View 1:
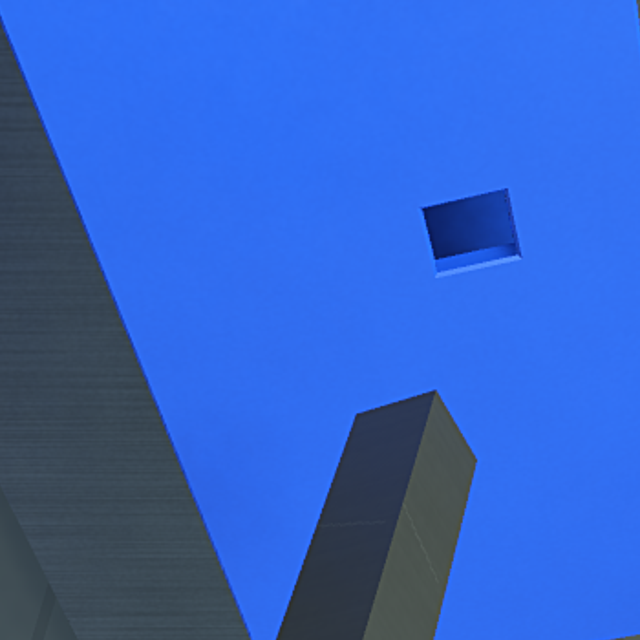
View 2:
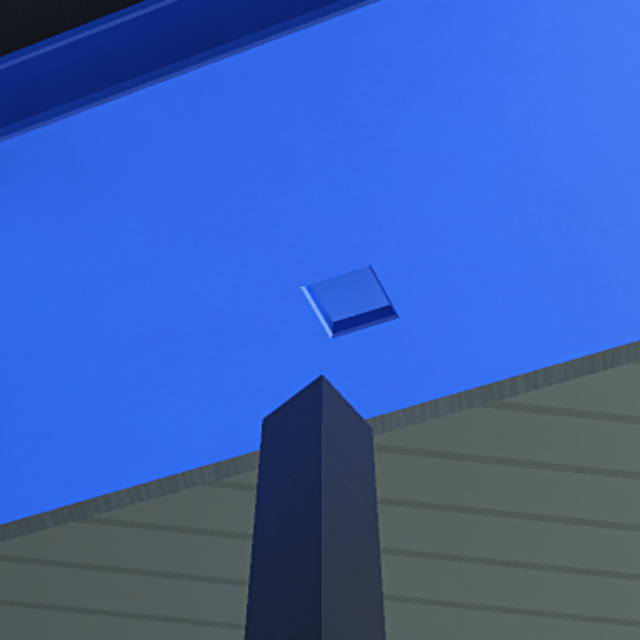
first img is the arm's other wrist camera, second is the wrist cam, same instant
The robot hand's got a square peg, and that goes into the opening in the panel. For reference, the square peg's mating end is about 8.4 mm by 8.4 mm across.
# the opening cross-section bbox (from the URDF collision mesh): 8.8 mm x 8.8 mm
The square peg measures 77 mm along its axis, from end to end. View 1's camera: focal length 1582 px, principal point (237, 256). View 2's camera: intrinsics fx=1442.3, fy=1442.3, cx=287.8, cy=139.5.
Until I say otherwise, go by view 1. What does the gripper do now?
Swing the square peg's tail end 15° right and 8° away from the camera, pivoting on its tip. Roll it 16° clockwise, as seen from its tail end. Move the square peg 8.9 mm right. Then slide it straight in.
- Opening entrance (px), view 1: (470, 234)
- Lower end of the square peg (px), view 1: (416, 436)
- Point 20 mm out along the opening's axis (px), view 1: (497, 355)
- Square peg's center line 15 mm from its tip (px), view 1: (384, 544)
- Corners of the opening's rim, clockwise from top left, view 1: (421, 210), (504, 191), (518, 257), (437, 274)
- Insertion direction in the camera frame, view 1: [-0.01, -0.59, 0.80]
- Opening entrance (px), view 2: (350, 302)
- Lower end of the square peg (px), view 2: (317, 423)
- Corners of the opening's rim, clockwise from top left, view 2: (304, 288), (368, 267), (395, 316), (332, 336)
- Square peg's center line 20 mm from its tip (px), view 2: (316, 527)
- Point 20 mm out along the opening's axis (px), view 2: (348, 416)
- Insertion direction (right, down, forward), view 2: [0.05, -0.57, 0.82]
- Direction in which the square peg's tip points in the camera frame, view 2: [0.02, -0.31, 0.95]
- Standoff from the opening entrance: 29.1 mm
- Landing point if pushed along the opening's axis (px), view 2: (324, 251)
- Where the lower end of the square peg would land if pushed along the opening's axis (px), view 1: (388, 250)
